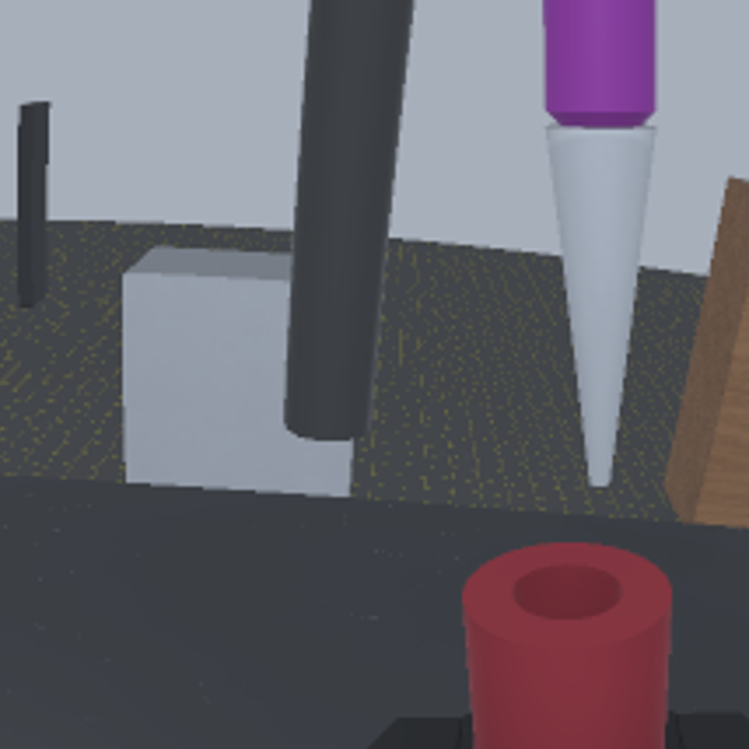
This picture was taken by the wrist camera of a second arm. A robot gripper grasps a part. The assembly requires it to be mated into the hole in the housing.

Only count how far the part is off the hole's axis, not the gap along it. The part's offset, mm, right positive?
2.4 mm
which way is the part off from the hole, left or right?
right
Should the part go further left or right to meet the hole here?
left
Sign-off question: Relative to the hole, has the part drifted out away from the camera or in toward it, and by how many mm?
Out away from the camera, 1.2 mm
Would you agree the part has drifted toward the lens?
No
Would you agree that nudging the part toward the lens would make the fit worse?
No
